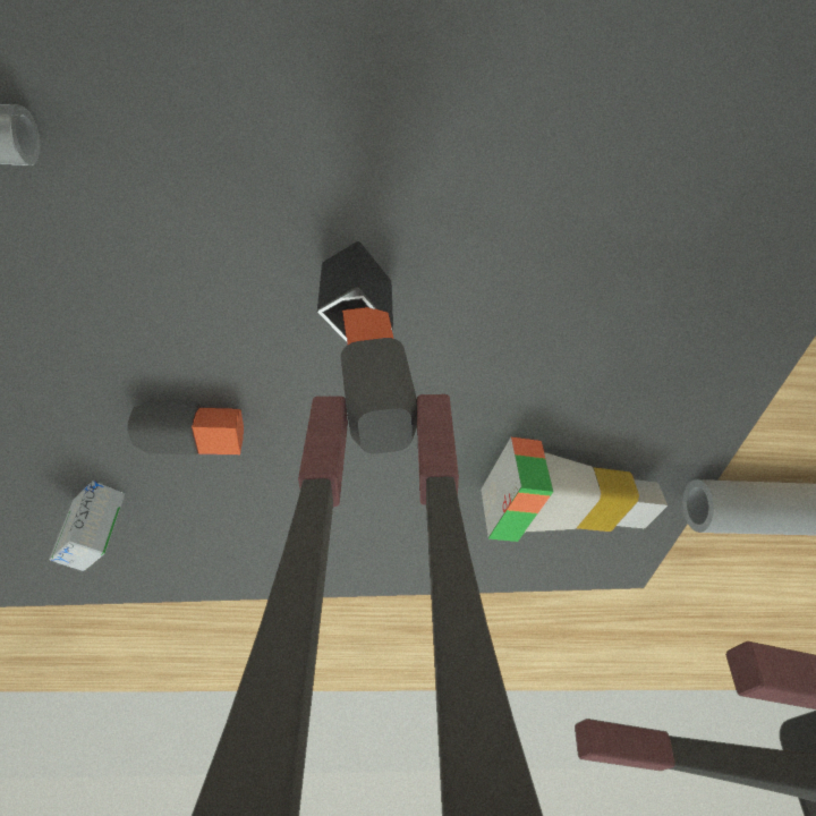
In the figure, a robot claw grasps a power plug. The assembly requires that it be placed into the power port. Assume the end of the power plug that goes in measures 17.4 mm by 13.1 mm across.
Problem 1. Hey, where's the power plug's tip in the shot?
x=367, y=331
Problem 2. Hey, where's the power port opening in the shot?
x=355, y=320
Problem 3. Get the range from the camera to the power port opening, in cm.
19.7 cm
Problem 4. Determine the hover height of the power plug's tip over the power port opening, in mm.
12 mm
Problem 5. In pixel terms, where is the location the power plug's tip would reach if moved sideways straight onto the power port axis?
x=355, y=344
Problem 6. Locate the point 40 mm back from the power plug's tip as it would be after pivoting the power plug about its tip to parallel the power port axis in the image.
x=366, y=432
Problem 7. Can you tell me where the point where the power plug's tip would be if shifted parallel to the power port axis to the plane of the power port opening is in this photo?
x=367, y=307
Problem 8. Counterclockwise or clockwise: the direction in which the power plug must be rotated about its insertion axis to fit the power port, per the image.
counterclockwise
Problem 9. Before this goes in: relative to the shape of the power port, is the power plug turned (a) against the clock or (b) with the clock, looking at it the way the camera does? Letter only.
b
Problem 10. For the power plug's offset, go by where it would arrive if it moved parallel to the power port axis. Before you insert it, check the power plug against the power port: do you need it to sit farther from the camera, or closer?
Farther
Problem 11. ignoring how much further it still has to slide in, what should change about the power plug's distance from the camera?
make it farther
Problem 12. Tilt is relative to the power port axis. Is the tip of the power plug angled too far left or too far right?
Too far left
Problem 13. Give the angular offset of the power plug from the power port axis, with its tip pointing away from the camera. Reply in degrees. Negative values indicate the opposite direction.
5
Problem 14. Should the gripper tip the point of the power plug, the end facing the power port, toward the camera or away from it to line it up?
Toward the camera
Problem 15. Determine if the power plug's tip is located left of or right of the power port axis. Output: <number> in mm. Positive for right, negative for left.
4
